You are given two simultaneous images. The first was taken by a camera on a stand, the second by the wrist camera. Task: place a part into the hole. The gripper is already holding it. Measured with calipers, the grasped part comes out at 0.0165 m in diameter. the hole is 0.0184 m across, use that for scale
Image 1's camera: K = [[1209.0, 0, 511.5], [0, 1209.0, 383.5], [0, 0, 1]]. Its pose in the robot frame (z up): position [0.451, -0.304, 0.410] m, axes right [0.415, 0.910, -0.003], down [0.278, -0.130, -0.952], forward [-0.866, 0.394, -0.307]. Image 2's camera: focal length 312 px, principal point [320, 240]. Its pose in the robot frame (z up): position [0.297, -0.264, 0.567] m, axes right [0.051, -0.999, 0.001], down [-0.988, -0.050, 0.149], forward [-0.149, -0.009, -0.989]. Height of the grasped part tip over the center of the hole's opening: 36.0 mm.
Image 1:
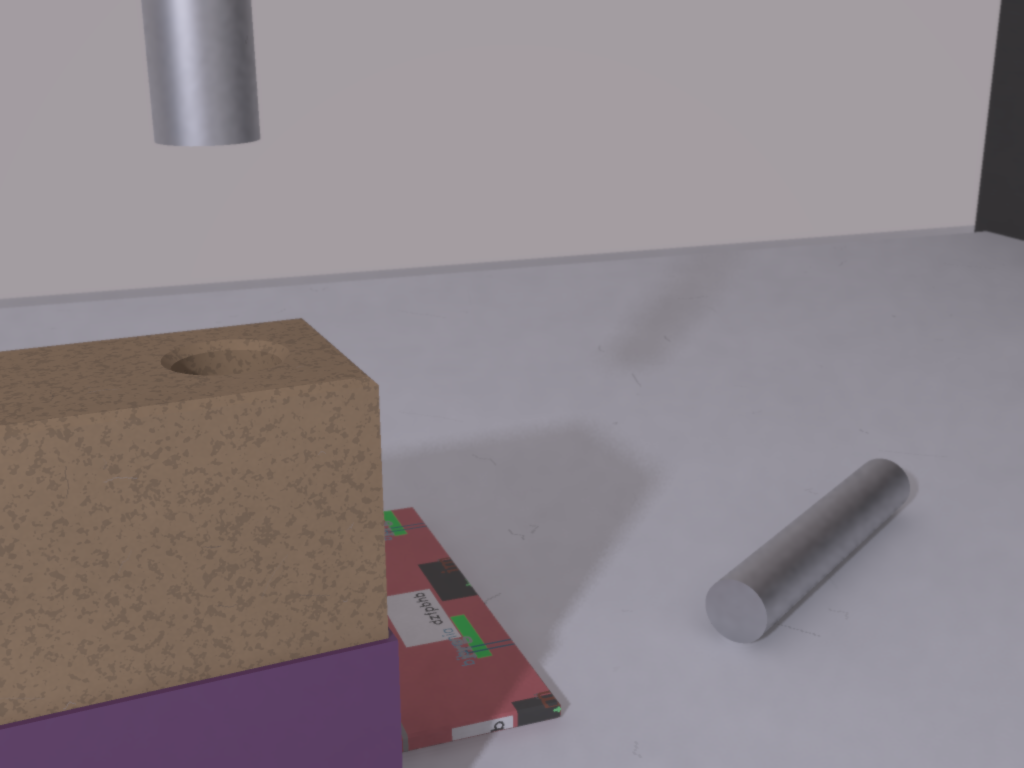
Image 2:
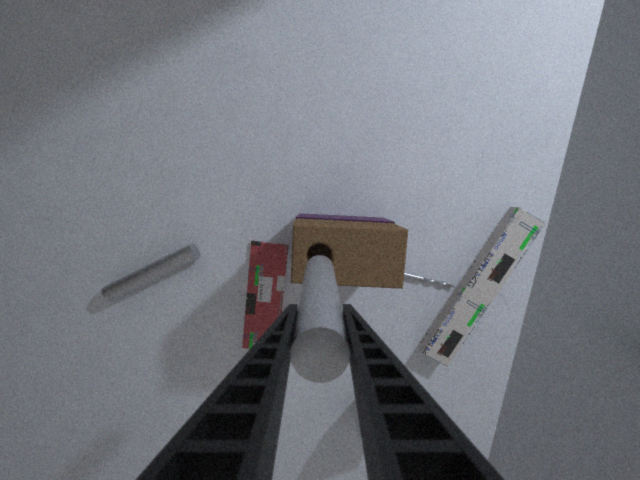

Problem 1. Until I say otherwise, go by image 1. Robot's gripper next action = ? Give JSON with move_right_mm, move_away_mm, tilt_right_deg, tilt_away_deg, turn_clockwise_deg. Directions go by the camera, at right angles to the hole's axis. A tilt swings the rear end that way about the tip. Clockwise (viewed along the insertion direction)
{"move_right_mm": 0.2, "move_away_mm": 0.0, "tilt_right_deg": 0, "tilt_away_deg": 0, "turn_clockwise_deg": 0}
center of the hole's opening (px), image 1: [226, 356]
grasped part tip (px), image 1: [208, 140]
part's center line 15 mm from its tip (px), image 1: [200, 42]
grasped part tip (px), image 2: [319, 268]
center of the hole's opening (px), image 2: [319, 256]
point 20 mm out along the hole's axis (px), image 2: [319, 262]
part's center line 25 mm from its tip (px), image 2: [319, 280]
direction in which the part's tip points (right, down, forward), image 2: [0.00, -0.15, 0.99]
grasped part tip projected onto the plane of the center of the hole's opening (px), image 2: [319, 256]
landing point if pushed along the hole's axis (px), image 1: [225, 356]
